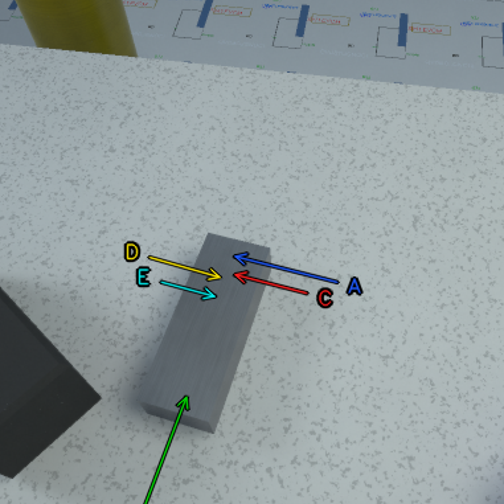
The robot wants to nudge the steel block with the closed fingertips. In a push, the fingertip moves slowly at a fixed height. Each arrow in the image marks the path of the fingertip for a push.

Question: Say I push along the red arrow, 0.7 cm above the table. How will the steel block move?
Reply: It slides, and turns counterclockwise by about 25° (seen from above).

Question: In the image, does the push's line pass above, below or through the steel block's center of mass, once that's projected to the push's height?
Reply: Above it

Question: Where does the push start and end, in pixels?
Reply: From (306, 293) to (235, 274)
